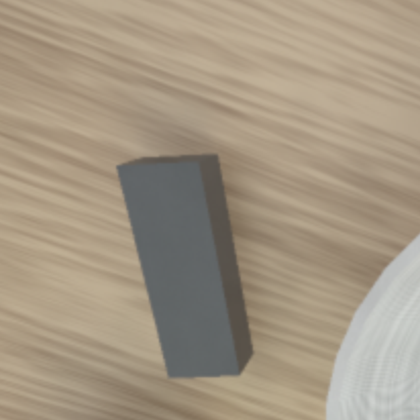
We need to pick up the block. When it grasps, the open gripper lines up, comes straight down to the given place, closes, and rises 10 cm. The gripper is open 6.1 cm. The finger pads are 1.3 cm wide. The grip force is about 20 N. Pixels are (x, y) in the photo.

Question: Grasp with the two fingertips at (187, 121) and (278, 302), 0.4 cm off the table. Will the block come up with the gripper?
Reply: No
